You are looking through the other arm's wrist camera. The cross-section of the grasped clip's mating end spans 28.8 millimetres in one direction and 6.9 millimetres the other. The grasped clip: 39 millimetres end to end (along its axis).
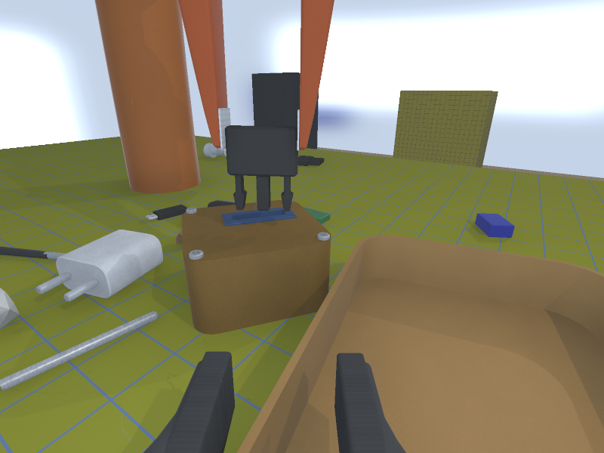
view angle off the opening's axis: 69 deg

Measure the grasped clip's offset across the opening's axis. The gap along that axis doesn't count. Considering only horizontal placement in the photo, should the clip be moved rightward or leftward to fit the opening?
It should be moved leftward.

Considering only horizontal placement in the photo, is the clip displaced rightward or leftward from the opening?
It's displaced rightward.
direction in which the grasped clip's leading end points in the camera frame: [-0.02, 0.94, 0.34]

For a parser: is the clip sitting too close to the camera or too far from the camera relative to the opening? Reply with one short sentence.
It is too close to the camera.

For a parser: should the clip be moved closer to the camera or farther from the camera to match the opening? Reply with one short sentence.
It should be moved farther from the camera.
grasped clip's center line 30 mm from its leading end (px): (262, 147)
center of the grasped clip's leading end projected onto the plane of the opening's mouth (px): (264, 227)
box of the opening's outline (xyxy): [231, 209, 286, 220]
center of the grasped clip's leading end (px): (264, 208)

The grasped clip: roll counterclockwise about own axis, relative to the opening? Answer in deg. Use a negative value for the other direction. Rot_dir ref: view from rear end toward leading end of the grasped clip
-21

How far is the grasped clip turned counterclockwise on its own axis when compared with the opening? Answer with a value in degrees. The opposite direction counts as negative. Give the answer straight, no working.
-21
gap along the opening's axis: 10.0 mm
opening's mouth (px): (259, 214)

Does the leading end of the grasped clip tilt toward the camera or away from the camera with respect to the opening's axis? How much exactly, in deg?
toward, 2 deg

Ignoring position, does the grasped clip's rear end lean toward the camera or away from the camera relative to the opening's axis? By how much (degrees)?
away, 2 deg
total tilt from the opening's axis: 2 deg
